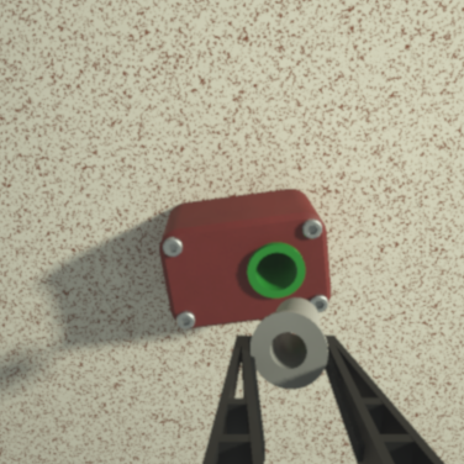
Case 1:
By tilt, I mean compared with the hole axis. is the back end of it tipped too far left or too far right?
left

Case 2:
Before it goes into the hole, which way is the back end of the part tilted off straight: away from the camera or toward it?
The back end is tilted 20.2° toward the camera.

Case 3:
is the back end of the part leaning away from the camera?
no

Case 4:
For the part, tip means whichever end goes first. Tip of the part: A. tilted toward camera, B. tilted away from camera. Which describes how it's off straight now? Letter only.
B

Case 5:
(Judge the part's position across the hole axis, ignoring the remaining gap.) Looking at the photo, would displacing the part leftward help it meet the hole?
Yes

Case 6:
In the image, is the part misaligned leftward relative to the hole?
No

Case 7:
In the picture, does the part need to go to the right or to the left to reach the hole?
It needs to go to the left.

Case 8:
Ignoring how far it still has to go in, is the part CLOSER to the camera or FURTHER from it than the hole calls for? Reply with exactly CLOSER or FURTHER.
FURTHER

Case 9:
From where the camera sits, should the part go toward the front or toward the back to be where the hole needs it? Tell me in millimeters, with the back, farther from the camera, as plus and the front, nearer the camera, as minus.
-2.9 mm

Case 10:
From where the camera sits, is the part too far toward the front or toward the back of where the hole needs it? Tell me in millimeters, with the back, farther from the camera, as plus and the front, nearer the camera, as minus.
+2.9 mm
